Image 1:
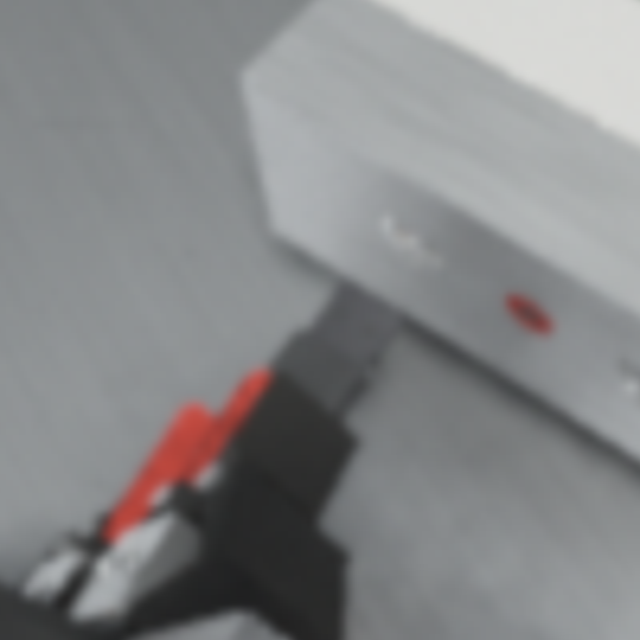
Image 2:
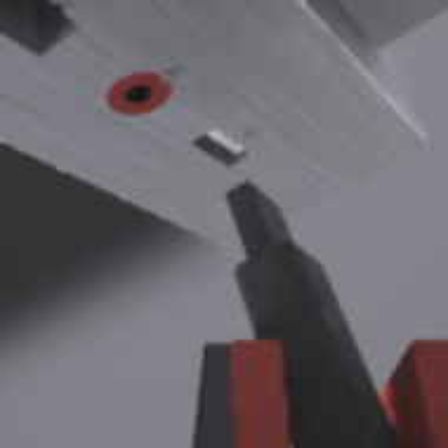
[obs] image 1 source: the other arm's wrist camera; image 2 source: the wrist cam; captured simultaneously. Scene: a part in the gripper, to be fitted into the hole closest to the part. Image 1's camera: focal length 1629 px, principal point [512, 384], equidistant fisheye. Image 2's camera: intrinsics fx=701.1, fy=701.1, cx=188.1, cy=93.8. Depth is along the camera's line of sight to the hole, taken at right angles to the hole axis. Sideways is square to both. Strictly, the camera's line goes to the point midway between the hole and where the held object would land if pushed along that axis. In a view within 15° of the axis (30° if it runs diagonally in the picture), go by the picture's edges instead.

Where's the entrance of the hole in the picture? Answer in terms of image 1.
[416, 245]
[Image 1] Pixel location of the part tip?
[375, 301]
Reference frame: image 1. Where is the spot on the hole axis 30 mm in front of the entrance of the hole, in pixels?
[305, 378]
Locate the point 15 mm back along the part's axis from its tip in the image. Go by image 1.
[322, 372]
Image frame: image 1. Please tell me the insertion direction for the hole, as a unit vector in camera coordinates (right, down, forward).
[0.57, -0.73, 0.37]
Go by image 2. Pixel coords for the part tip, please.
[252, 200]
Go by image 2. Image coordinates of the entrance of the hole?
[221, 148]
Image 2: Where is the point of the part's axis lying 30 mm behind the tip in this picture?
[324, 387]
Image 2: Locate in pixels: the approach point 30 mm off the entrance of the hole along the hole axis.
[276, 317]
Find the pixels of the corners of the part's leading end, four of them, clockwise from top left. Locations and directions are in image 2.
[223, 192], [248, 178], [280, 207], [257, 219]
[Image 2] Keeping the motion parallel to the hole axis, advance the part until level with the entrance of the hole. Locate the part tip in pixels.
[233, 142]
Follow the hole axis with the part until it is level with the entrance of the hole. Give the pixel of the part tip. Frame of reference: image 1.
[416, 252]
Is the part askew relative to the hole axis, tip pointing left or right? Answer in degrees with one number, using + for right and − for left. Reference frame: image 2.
-2
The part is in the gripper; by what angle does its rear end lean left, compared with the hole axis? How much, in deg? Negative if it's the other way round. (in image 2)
-2
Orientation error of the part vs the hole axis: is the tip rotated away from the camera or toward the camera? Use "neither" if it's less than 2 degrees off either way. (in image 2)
Away
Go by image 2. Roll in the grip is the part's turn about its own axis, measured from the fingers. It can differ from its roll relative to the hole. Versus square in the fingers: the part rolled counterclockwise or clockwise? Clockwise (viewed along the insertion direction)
Counterclockwise
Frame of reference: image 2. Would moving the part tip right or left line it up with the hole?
Left
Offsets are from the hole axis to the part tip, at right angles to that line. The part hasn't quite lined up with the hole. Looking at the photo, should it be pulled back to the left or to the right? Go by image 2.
It should be pulled back to the left.
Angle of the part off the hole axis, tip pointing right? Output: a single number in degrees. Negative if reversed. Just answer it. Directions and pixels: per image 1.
-3
